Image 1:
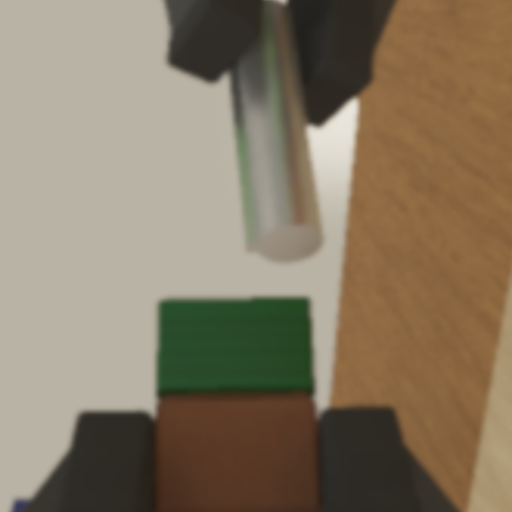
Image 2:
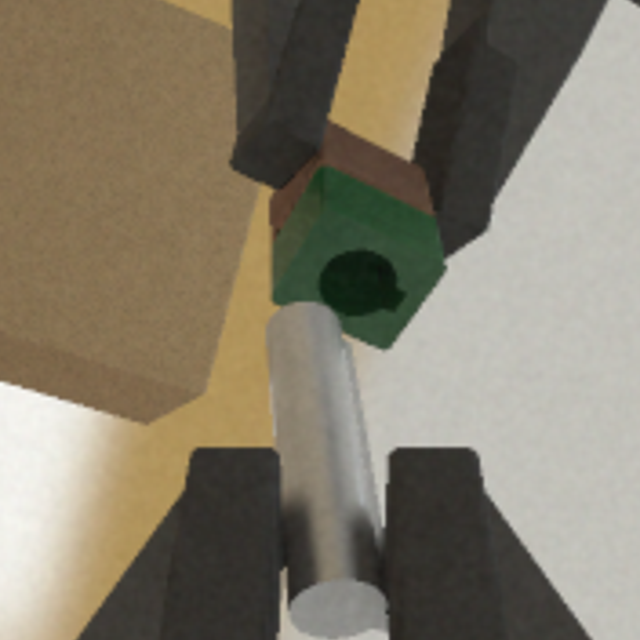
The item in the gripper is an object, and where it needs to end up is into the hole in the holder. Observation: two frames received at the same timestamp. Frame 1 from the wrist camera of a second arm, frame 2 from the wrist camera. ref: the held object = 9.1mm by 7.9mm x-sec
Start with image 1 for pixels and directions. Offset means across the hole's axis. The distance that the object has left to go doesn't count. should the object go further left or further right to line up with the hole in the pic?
further left

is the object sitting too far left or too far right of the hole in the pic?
too far right

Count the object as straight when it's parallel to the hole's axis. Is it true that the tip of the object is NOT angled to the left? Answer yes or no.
yes

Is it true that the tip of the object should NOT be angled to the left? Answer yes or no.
no

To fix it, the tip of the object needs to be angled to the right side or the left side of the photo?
It needs to be angled to the left side.

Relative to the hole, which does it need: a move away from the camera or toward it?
toward

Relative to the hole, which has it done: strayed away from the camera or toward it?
away
